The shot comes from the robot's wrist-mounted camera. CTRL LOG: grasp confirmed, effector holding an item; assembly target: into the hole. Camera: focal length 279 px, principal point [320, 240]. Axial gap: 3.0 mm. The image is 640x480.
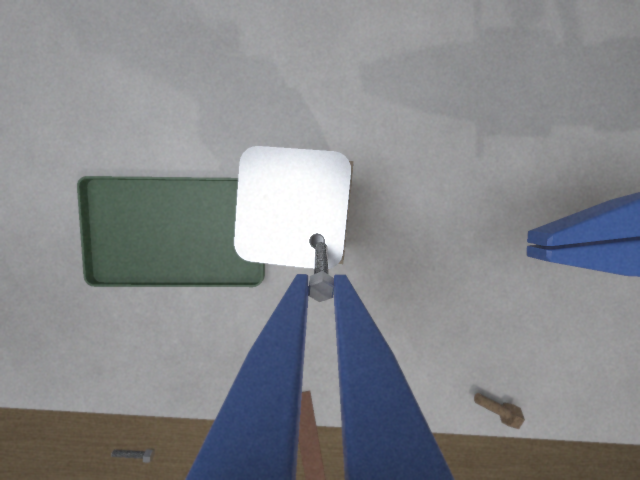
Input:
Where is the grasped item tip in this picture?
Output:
[321, 247]

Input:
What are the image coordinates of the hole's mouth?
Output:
[317, 241]

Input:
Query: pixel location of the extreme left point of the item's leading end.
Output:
[315, 247]

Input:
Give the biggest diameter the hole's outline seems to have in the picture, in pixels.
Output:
13 px

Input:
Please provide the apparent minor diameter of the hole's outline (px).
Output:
13 px

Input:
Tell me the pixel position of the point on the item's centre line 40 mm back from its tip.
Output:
[321, 283]

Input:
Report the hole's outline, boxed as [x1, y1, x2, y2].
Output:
[310, 234, 323, 247]

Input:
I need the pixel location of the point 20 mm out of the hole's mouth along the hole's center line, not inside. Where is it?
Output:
[312, 244]

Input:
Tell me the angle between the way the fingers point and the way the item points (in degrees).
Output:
0°

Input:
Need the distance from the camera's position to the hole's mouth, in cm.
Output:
18.3 cm

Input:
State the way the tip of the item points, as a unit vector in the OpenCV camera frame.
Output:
[0.01, -0.44, 0.90]

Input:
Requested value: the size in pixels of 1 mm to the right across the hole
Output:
1.5

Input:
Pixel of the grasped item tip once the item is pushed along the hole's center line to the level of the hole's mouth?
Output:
[321, 246]

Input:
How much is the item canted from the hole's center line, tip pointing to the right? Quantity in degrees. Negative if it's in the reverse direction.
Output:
-5

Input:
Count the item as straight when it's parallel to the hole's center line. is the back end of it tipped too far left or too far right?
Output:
right

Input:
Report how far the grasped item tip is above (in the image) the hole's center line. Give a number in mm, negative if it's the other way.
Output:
-4

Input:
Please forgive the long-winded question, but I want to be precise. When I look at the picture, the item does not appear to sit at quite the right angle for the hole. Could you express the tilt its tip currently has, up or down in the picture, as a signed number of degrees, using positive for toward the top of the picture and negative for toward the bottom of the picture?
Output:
+22°

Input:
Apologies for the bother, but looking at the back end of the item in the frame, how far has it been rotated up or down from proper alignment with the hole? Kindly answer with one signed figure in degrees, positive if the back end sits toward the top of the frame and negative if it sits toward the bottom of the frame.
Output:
-22°

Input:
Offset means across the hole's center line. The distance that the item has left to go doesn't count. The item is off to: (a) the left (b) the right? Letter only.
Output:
b

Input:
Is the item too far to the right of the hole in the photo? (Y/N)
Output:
Y

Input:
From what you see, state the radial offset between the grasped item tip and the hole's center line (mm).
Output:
5 mm
